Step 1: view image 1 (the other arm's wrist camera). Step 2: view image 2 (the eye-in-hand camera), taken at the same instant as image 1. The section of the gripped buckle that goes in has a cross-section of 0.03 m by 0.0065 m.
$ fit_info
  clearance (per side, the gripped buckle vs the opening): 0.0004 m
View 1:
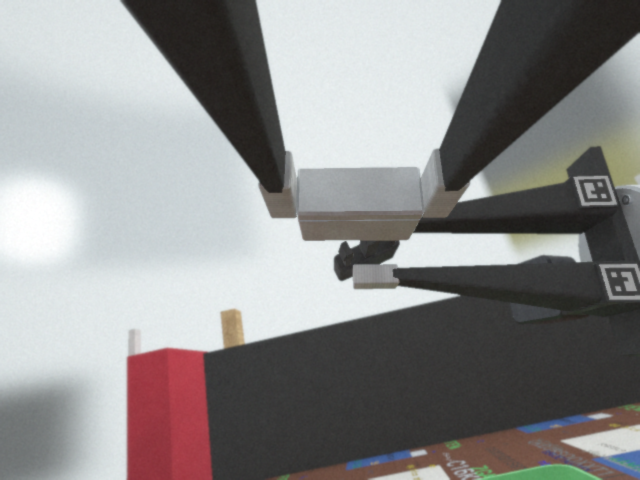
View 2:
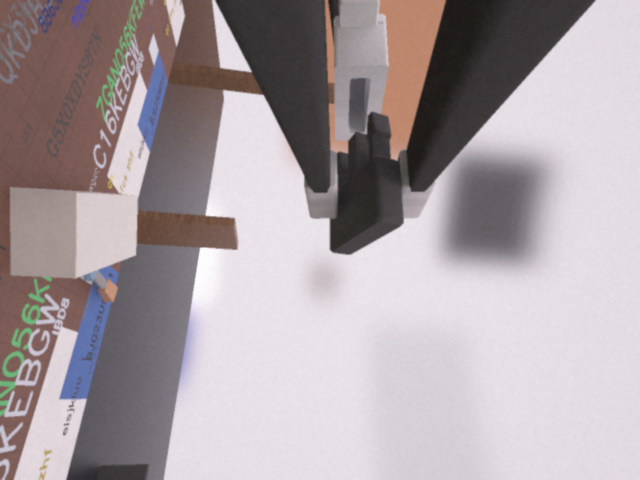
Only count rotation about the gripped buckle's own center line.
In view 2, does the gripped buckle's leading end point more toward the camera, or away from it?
Away
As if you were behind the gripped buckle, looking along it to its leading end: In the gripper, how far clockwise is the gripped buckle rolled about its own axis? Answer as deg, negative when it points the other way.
25
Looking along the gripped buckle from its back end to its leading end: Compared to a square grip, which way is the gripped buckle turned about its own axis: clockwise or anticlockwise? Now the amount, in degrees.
Clockwise, 25 degrees
